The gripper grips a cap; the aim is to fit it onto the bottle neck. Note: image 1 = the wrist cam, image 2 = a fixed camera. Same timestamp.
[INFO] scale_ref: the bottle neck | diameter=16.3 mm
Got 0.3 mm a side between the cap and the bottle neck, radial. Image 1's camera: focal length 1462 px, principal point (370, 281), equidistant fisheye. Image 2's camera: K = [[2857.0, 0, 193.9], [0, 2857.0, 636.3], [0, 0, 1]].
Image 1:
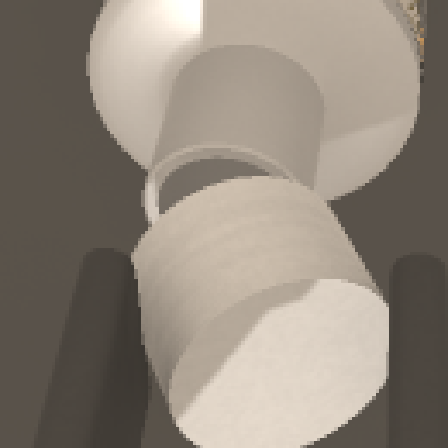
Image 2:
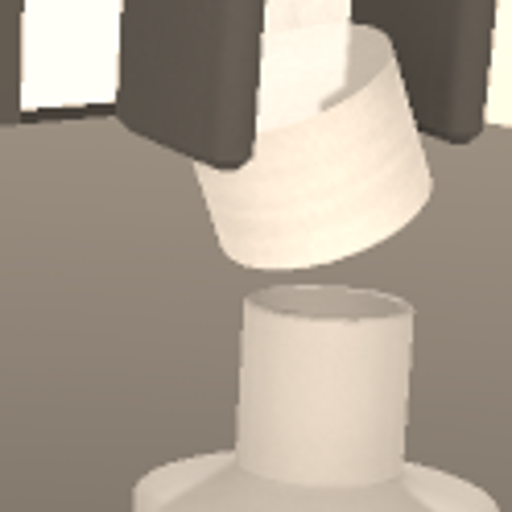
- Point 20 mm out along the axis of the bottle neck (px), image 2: (342, 91)
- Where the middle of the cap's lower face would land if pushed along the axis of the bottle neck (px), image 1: (245, 200)
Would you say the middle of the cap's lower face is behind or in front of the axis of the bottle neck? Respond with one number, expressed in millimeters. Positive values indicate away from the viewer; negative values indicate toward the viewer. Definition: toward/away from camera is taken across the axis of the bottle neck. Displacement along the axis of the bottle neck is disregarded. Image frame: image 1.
-1.8
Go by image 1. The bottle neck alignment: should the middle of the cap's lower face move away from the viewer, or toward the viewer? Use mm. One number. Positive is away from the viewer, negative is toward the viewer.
1.8
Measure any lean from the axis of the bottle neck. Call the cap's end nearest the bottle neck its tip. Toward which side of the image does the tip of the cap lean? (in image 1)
Left
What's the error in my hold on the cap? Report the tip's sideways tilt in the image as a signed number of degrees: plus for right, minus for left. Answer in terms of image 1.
-25°
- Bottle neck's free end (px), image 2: (329, 301)
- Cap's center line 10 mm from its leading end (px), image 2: (296, 119)
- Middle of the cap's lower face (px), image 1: (233, 265)
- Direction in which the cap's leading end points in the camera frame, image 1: [-0.37, -0.64, 0.67]
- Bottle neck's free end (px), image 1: (225, 210)
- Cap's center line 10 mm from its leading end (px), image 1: (269, 338)
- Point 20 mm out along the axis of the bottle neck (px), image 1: (193, 365)
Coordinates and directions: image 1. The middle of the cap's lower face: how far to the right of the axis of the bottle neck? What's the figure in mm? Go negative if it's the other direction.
1.7
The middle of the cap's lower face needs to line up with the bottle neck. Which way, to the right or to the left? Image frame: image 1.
Left
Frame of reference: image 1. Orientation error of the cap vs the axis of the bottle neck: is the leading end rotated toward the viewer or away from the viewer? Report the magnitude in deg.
8 deg away
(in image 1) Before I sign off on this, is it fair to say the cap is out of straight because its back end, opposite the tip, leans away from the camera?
No
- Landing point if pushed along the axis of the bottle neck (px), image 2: (320, 306)
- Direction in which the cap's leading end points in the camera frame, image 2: [0.30, 0.78, 0.54]
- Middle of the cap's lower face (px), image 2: (326, 213)
